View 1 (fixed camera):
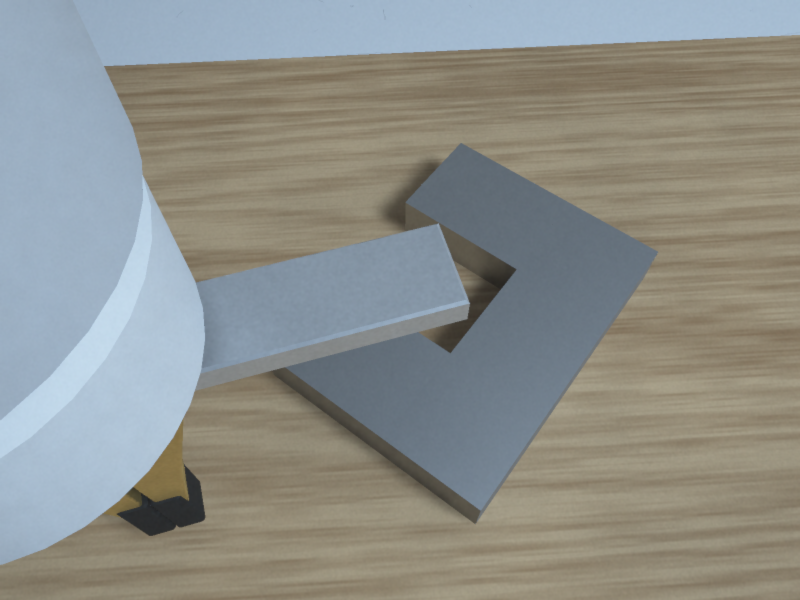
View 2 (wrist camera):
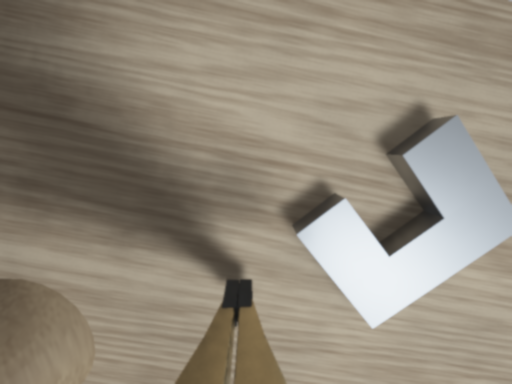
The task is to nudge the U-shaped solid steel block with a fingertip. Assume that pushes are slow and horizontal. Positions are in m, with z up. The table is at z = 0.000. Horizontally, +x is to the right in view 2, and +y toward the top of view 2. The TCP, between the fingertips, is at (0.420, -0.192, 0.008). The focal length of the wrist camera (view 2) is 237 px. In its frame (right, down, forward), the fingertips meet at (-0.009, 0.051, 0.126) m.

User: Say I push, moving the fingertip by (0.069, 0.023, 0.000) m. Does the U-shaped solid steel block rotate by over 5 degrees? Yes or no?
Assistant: No

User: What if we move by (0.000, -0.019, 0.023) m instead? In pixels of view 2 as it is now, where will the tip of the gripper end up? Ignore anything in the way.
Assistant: (237, 356)
